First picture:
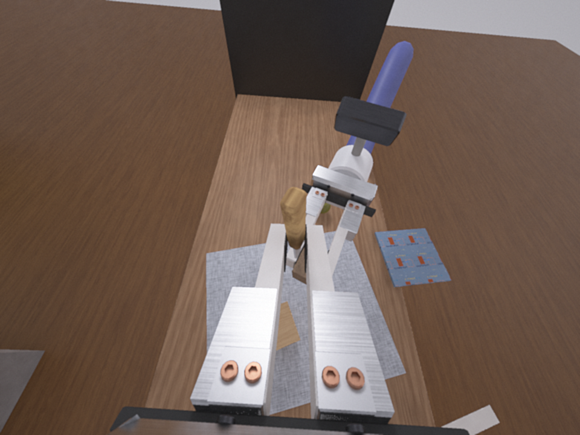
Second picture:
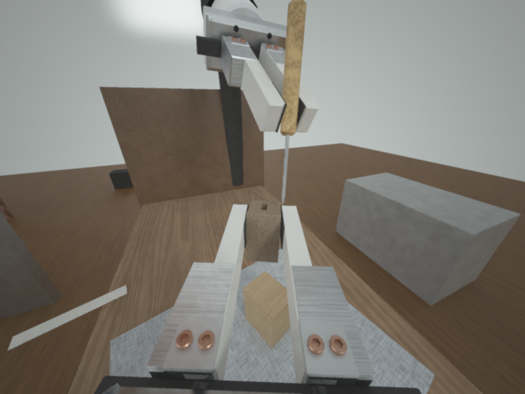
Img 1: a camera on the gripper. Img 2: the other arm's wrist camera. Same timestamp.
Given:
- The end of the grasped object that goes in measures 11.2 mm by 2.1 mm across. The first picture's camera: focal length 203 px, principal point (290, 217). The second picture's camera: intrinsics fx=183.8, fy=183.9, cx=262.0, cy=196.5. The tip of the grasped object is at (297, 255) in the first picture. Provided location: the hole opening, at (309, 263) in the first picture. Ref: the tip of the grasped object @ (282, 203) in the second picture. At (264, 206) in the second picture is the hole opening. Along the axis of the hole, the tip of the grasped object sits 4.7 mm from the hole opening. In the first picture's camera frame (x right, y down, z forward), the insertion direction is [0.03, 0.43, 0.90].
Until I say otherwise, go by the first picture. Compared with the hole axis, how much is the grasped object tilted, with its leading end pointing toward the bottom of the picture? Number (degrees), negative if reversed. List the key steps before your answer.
Leading end at (297, 255)
50 mm back along its center line: (296, 242)
If it were straight, that would be at (298, 240)
The difference has a component of 1.8 px toward the bottom of the picture
At about 1.1 px/mm, that's 1.8 / 1.1 = 1.6 mm
Its tail end leans asin(1.6 / 50) = 2° that way, so its leading end points toward the top of the picture
Answer: -2
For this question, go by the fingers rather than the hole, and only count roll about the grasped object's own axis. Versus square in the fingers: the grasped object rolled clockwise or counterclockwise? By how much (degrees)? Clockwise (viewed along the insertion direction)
clockwise, 25 degrees
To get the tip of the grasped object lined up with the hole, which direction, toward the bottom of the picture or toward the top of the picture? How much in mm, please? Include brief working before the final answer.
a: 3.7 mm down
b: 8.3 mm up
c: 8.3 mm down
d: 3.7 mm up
Leading end at (297, 255), hole at (309, 263)
Gap along the axis ≈ 4.7 mm
Pushed straight in, it lands at (297, 256)
Its miss has a component of 7.5 px toward the top of the picture
Scale that way ≈ 0.9 px/mm
Offset = 7.5 / 0.9 = 8.3 mm
Answer: c
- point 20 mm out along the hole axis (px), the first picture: (310, 259)
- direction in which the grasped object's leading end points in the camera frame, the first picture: [0.05, 0.40, 0.92]
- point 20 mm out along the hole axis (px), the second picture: (265, 183)
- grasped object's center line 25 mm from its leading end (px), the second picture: (284, 172)
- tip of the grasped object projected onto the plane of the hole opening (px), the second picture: (282, 208)
